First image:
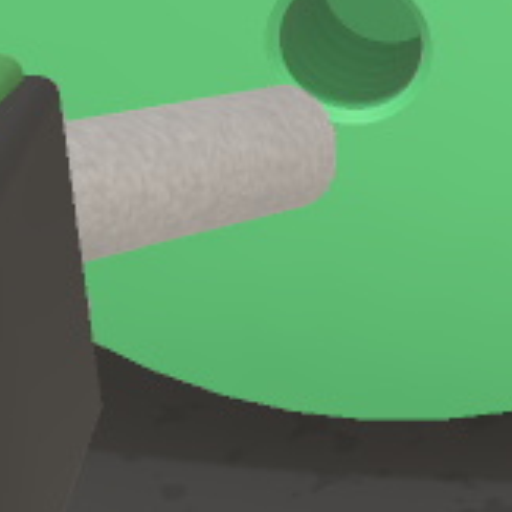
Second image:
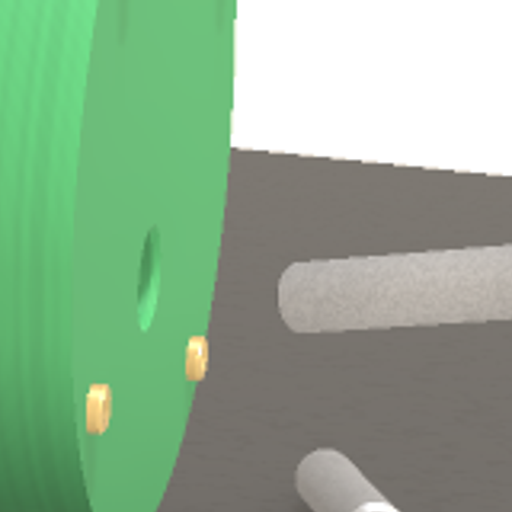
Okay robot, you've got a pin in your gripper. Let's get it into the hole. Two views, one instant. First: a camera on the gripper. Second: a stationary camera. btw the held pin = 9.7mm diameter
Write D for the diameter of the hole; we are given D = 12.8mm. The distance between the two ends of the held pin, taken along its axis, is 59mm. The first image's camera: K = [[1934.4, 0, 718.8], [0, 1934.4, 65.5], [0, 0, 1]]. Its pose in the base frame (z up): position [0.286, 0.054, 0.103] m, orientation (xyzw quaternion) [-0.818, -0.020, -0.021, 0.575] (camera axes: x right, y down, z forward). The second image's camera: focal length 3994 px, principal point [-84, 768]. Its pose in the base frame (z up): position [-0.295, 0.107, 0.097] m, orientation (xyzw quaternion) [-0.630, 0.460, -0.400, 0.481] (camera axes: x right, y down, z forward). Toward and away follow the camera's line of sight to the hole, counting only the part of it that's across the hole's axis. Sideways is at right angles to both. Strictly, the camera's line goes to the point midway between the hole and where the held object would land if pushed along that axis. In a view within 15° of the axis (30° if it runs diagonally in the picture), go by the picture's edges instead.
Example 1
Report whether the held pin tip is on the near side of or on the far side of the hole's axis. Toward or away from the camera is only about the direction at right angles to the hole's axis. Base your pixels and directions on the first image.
far side
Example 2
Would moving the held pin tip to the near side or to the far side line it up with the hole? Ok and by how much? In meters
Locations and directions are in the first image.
near side, 0.001 m
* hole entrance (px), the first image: [348, 47]
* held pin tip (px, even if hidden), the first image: [298, 143]
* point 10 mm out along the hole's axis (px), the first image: [326, 86]
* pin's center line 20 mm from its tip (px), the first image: [112, 183]
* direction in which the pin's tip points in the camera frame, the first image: [0.46, -0.10, 0.88]
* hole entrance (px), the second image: [149, 278]
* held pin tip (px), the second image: [292, 298]
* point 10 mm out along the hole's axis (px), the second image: [219, 284]
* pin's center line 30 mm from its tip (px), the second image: [470, 285]
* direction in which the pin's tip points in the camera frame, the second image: [-0.73, -0.02, 0.69]
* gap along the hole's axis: 0.020 m
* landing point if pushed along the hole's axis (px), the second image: [148, 285]
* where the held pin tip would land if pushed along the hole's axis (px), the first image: [346, 58]
